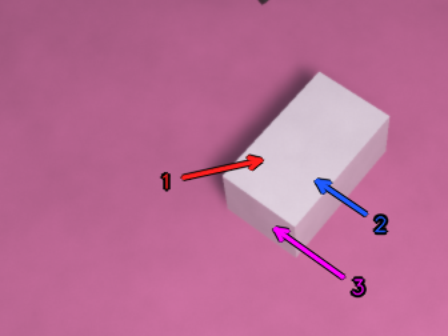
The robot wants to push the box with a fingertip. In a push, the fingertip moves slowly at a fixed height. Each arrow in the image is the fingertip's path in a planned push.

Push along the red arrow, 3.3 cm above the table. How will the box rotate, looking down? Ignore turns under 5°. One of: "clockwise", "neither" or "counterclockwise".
counterclockwise
